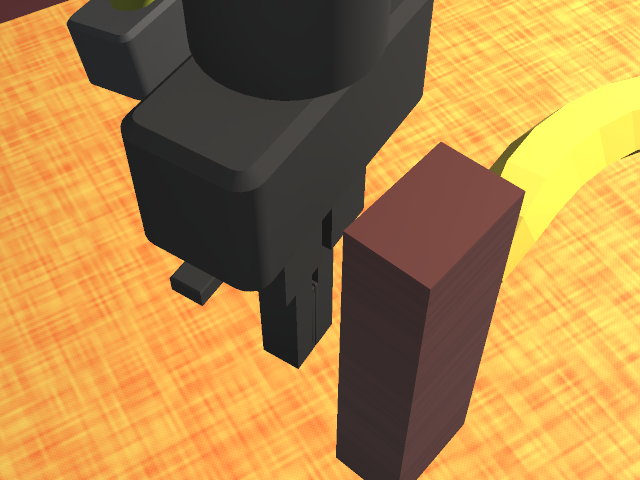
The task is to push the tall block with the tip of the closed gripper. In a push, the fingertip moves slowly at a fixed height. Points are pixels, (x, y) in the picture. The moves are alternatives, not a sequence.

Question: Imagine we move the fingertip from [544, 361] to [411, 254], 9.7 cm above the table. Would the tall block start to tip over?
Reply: Yes.

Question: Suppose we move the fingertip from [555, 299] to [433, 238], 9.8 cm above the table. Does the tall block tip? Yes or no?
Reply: Yes
